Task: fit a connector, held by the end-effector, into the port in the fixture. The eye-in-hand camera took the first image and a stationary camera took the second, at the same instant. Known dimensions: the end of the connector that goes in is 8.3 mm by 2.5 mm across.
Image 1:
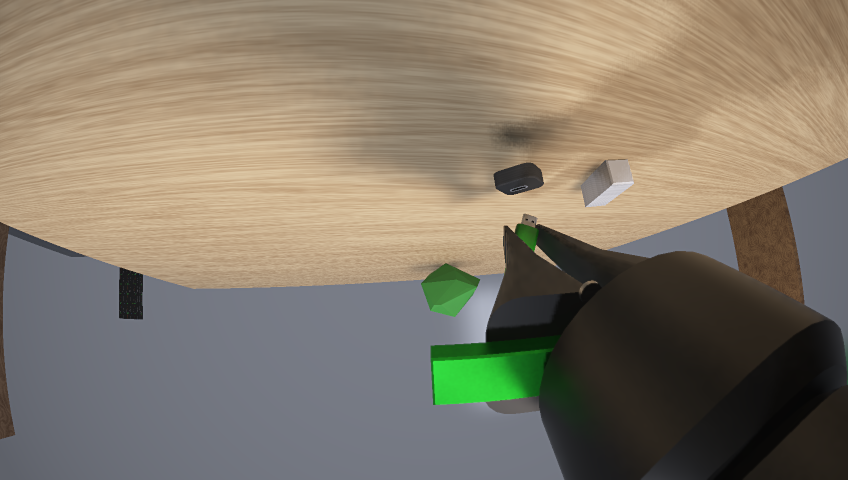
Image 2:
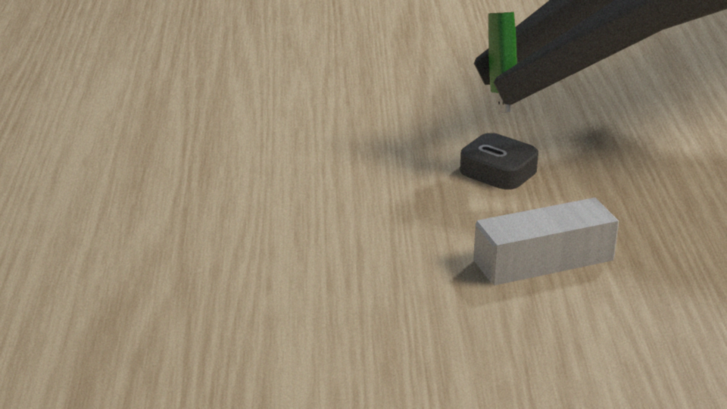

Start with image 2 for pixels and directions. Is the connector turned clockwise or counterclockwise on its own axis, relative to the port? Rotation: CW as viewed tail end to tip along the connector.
clockwise
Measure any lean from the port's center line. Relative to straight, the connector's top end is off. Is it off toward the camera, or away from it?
away
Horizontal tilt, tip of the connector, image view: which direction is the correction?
Left
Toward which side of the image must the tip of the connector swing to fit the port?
Left
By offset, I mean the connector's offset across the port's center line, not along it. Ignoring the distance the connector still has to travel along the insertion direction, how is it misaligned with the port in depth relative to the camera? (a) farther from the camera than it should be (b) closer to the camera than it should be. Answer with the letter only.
b
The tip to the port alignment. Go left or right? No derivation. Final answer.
left
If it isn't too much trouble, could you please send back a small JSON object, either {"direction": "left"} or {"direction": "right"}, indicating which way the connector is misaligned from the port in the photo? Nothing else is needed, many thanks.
{"direction": "right"}
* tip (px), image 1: (530, 215)
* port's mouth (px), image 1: (518, 188)
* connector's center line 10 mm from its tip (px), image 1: (526, 232)
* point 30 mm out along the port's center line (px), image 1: (527, 240)
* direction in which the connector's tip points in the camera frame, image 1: [0.31, -0.91, 0.28]
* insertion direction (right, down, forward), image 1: [-0.10, -0.97, 0.23]
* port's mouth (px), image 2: (492, 150)
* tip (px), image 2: (504, 112)
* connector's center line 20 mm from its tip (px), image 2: (502, 55)
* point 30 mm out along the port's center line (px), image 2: (497, 76)
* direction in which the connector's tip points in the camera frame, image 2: [0.05, 0.99, 0.14]
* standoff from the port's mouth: 17.0 mm
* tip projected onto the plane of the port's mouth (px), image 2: (501, 154)
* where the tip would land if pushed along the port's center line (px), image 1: (525, 186)
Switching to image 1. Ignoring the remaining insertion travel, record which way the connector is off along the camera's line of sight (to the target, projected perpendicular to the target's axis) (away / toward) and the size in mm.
Toward, 1.2 mm
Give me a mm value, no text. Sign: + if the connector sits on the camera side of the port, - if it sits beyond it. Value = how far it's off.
1.2
